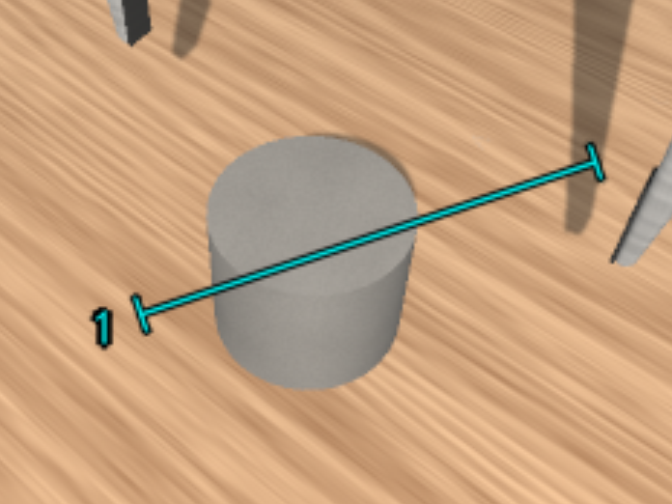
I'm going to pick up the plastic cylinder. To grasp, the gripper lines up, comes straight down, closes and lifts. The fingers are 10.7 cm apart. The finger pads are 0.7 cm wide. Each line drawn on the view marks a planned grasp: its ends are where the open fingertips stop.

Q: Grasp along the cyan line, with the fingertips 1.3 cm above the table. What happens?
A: It's held firmly, and lifts cleanly.
